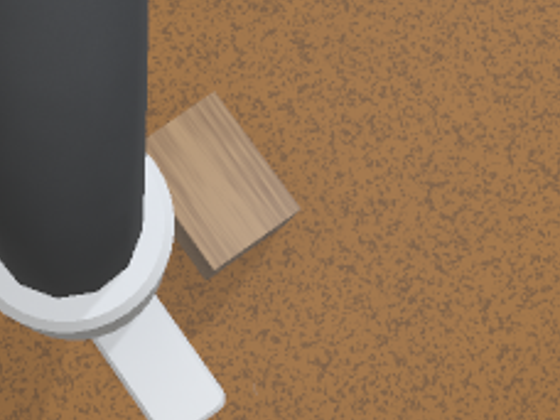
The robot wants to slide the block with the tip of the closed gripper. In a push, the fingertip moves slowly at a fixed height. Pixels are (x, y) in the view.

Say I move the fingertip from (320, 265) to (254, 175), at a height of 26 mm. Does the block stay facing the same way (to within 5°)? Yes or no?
No
